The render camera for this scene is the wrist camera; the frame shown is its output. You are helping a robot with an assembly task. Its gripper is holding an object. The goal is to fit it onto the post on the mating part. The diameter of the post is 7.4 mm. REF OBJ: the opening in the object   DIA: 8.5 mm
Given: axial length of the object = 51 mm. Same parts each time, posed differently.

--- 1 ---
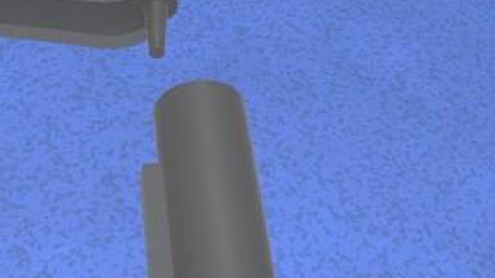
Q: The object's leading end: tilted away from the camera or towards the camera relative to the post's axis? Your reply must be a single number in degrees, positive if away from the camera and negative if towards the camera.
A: 0
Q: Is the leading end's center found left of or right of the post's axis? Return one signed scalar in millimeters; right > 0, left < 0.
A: 5.4
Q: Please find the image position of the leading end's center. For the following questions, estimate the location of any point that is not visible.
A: (198, 109)
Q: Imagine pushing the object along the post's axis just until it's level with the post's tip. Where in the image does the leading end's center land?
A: (195, 49)

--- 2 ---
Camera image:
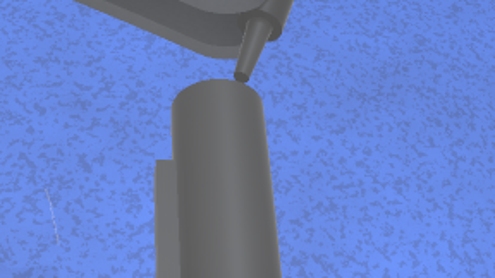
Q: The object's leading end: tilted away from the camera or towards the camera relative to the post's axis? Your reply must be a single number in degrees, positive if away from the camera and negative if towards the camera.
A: 7
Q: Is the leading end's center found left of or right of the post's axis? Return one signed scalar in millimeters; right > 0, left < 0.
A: -1.6
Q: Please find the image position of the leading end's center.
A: (216, 108)
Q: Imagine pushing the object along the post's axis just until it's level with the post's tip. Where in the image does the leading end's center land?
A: (229, 74)

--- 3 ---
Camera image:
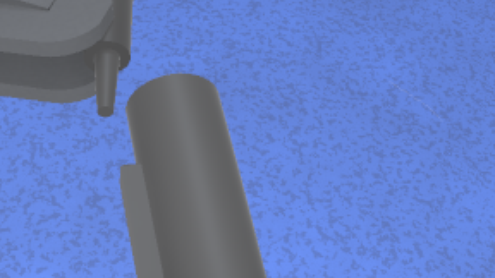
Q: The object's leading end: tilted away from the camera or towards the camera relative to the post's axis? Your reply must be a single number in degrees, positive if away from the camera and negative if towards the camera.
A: -3
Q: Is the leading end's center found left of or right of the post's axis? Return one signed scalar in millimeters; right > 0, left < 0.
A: 8.8
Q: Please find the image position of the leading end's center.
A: (172, 102)
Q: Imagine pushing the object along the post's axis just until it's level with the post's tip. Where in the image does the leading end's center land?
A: (171, 96)

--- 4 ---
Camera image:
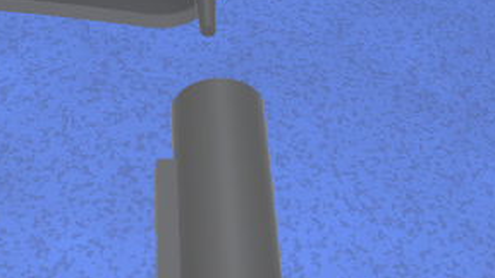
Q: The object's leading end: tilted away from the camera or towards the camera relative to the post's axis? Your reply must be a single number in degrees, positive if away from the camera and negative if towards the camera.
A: 0
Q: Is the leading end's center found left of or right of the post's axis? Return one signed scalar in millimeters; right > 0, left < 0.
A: 0.5
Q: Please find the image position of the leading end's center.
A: (217, 107)
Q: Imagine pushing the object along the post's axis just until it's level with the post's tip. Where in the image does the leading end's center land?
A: (211, 30)

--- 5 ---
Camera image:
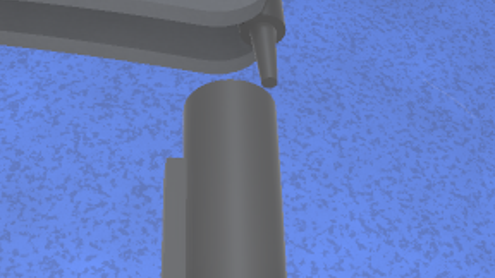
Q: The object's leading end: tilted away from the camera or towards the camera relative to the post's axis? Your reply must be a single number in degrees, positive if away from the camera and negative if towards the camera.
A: 1
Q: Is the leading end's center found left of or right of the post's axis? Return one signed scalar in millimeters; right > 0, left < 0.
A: -5.7
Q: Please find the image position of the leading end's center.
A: (229, 109)
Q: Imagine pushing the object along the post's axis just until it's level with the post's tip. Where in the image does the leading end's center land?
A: (227, 86)

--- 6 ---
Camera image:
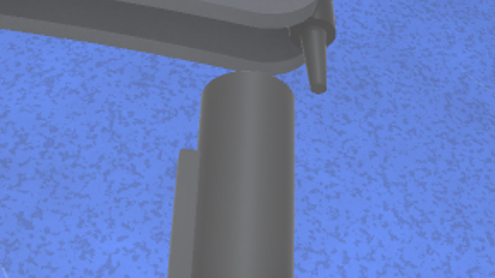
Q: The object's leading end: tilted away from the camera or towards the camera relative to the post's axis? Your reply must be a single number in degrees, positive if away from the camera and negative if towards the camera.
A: -2
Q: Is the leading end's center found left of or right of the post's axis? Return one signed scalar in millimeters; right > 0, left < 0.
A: -9.4
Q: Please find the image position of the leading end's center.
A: (248, 99)
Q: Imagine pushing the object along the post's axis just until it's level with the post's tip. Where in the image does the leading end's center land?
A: (247, 82)
